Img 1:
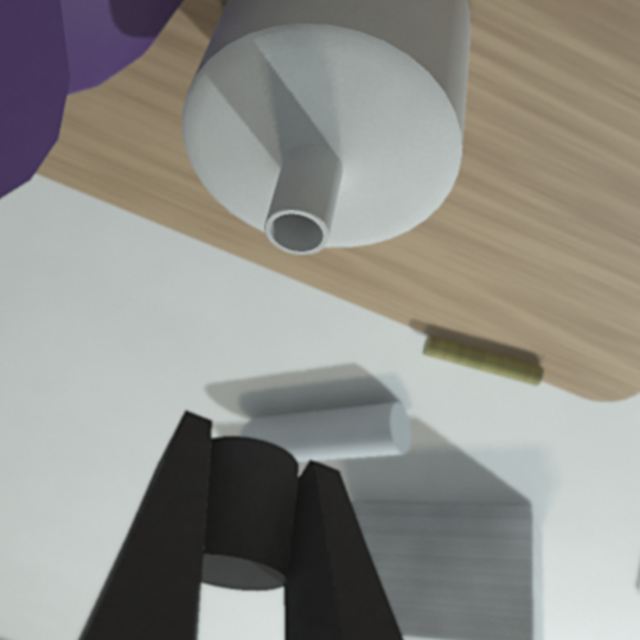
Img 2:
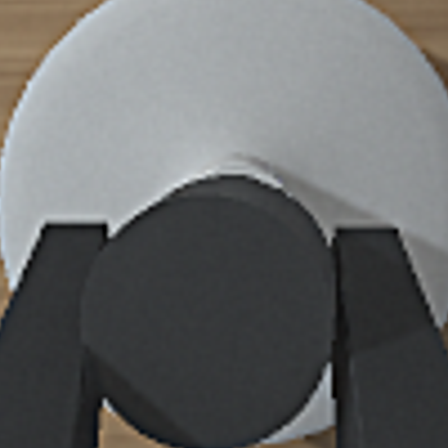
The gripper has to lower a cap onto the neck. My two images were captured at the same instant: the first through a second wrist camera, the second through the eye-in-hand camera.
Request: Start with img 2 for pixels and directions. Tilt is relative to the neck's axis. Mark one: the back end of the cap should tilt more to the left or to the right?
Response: right

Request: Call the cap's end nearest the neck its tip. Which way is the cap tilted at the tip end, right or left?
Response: Right

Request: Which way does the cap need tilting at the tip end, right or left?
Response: Left

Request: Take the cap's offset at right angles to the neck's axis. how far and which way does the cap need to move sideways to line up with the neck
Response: 1 mm right

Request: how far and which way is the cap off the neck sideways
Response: 1 mm left

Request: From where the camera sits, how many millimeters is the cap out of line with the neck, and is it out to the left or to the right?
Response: 1 mm, to the left
